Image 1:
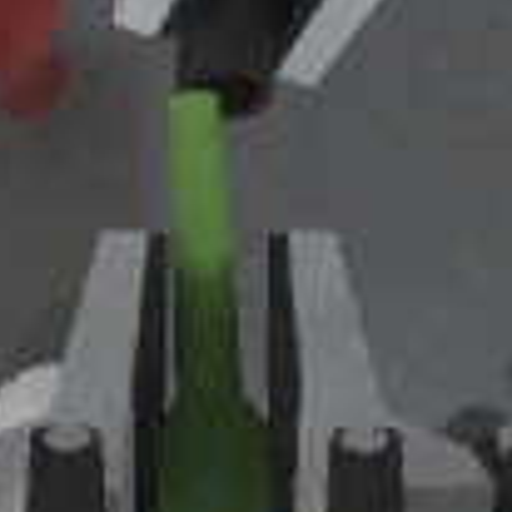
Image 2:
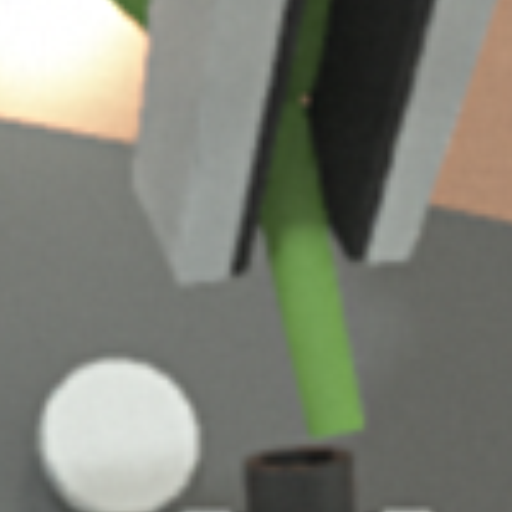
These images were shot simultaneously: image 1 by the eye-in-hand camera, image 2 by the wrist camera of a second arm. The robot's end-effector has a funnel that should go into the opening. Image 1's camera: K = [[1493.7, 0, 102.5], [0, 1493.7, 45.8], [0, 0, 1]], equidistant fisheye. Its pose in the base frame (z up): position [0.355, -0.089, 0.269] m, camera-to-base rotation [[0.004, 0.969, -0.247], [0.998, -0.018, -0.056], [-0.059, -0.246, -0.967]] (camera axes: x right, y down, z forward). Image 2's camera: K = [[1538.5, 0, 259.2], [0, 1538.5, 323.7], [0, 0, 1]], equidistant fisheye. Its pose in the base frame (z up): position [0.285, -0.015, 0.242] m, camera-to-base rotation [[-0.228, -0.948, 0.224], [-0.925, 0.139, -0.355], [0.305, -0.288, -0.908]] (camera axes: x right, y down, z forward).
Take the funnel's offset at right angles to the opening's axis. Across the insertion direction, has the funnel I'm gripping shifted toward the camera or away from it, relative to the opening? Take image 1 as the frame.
It has shifted toward the camera.

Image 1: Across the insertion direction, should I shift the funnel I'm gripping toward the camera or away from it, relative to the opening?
I should shift it away from the camera.

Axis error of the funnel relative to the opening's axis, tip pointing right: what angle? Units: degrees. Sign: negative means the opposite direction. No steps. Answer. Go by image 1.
-4

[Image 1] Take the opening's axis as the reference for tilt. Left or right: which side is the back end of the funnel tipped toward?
Right

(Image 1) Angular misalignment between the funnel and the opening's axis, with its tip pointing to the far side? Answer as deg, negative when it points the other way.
-12

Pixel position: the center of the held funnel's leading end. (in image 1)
(193, 101)

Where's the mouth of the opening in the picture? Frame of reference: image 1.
(225, 93)

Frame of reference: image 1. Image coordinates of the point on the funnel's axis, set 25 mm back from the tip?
(203, 278)

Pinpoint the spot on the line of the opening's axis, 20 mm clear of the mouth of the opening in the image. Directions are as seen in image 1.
(225, 219)

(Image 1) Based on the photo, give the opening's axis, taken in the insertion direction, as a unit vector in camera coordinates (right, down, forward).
[0.05, -0.80, 0.60]

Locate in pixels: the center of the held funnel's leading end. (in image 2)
(336, 433)

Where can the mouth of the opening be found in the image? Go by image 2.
(297, 458)

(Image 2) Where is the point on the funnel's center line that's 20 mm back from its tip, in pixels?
(303, 272)

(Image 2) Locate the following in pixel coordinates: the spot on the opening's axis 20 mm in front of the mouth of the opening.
(286, 295)

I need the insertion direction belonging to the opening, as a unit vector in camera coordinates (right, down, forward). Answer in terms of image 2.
[0.07, 0.99, 0.13]

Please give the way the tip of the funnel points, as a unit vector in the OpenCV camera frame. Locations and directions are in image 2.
[0.20, 0.98, -0.04]

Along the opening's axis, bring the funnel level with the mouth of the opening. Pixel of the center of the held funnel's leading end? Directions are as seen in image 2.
(338, 456)

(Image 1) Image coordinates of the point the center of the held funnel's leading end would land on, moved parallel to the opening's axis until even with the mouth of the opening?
(193, 83)

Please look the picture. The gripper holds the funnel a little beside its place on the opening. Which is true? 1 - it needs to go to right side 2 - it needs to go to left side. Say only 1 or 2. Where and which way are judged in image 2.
2

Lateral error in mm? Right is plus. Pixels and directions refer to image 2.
5 mm
